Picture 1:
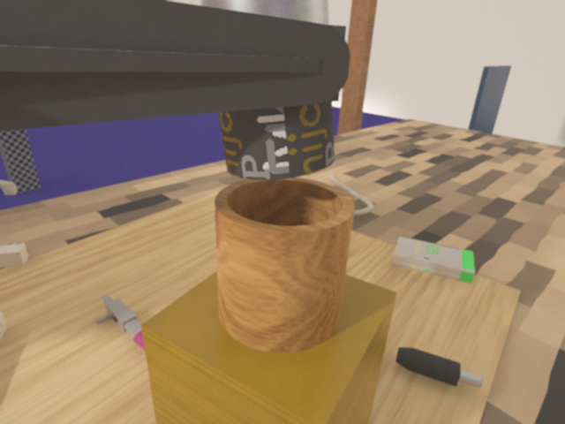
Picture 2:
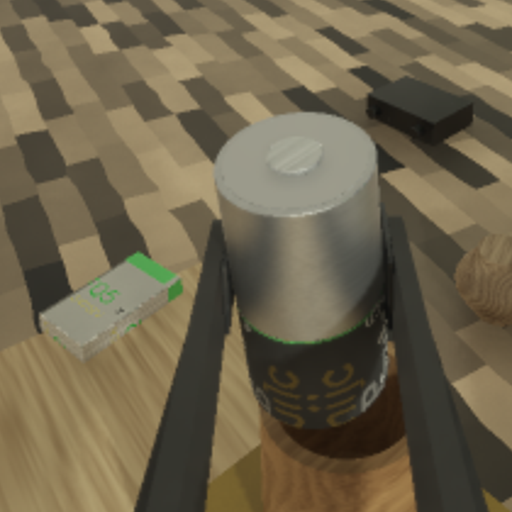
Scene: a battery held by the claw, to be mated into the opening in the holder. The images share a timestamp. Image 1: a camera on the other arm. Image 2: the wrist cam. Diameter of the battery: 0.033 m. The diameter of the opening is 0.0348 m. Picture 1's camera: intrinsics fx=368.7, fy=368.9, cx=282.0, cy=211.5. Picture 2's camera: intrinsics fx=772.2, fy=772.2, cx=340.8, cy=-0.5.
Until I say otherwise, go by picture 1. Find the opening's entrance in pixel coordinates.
[284, 199]
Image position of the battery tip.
[280, 163]
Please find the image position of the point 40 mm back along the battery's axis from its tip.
[266, 17]
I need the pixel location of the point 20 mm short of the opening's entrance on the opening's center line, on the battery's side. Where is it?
[287, 133]
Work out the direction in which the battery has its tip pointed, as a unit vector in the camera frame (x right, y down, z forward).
[0.10, 0.92, 0.39]
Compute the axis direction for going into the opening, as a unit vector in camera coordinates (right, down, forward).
[-0.04, 0.91, 0.42]
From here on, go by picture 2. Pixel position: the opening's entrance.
[346, 395]
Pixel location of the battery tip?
[319, 364]
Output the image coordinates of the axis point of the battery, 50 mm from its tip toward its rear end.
[300, 200]
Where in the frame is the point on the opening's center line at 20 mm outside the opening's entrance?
[346, 328]
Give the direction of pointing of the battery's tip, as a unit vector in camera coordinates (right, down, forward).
[0.07, 0.89, 0.45]
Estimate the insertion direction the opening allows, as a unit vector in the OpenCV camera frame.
[-0.01, 0.94, 0.33]
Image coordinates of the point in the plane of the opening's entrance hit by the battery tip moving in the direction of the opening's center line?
[319, 394]
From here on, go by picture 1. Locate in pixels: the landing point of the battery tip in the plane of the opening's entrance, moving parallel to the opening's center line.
[279, 191]
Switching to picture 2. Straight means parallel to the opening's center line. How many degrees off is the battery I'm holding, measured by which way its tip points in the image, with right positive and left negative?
4°
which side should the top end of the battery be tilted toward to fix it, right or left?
right
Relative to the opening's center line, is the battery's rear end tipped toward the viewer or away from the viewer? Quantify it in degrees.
Toward, 7 degrees
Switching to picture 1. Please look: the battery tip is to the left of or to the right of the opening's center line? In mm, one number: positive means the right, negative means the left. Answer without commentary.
-1.7
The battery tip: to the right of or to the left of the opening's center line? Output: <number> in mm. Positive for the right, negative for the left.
-1.7
